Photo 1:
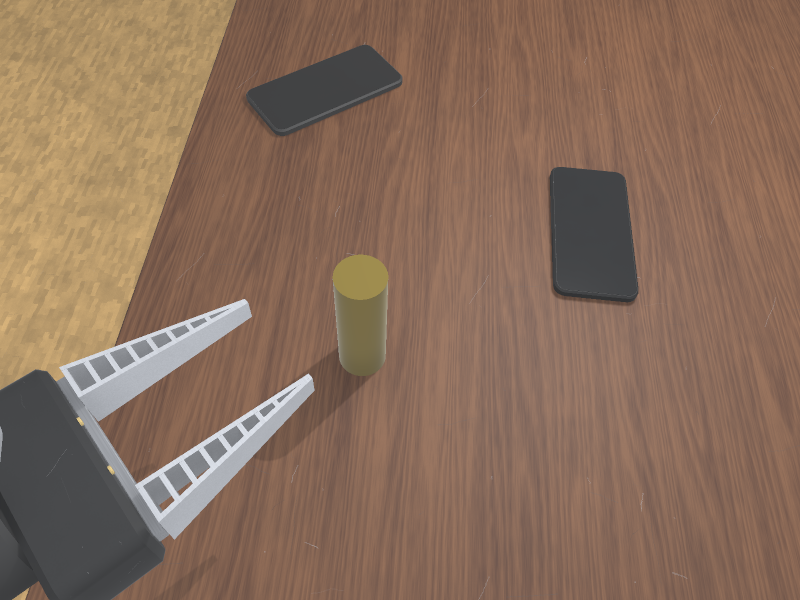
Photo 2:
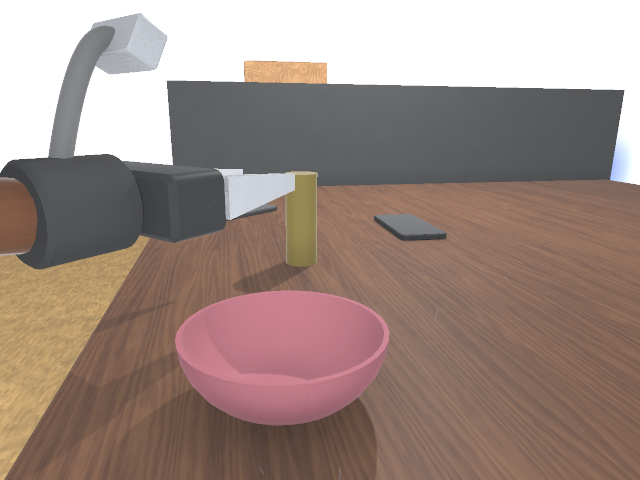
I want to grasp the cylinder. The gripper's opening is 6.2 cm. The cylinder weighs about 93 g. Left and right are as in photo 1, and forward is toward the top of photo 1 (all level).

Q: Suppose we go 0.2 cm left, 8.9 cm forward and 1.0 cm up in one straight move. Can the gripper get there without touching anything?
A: Yes.
